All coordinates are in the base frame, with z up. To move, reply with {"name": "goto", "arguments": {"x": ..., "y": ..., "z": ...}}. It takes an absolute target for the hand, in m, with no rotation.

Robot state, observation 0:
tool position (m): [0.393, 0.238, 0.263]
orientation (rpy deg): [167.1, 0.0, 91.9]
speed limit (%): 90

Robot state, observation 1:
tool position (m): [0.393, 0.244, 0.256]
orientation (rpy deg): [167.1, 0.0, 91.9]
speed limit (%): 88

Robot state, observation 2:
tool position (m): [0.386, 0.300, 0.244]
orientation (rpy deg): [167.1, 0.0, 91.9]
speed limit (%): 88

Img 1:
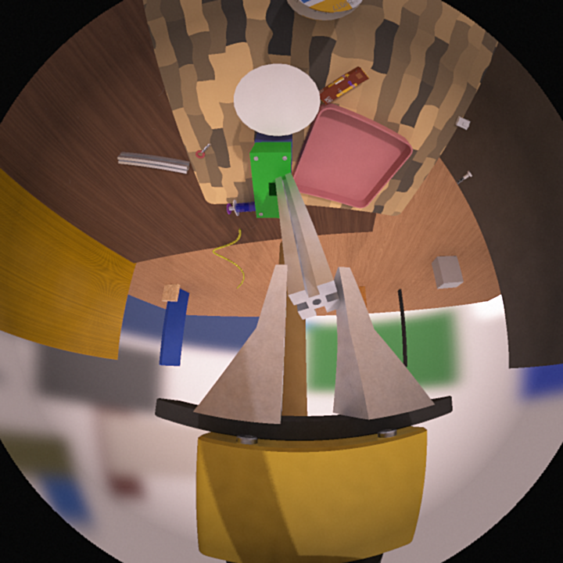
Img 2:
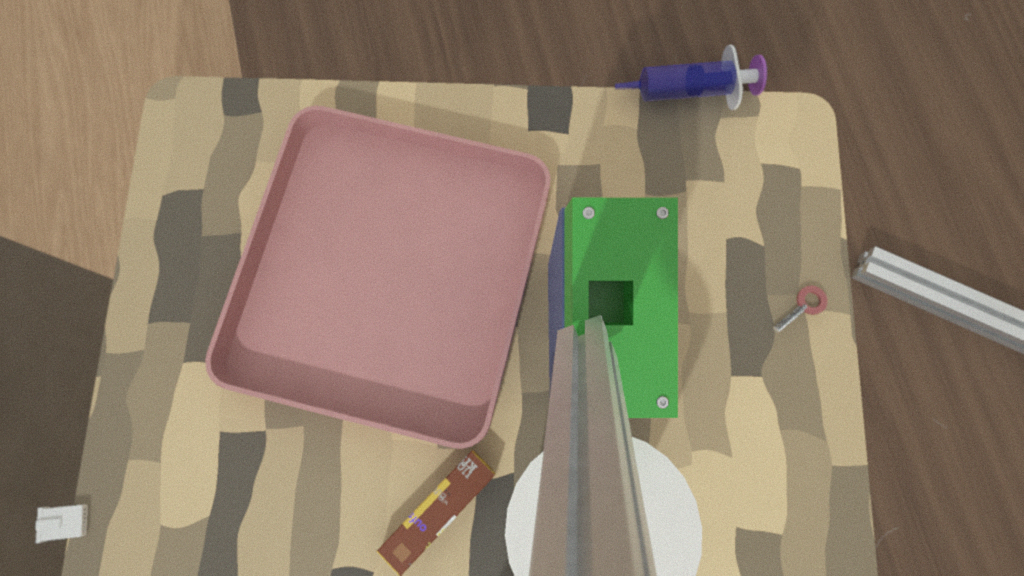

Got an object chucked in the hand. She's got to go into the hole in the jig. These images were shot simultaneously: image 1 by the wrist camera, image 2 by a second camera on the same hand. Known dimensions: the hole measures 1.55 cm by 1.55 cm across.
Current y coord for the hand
0.300 m
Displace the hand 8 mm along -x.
{"name": "goto", "arguments": {"x": 0.378, "y": 0.300, "z": 0.244}}
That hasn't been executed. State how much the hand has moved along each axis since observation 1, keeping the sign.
[-0.007, 0.056, -0.012]
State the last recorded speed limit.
88%
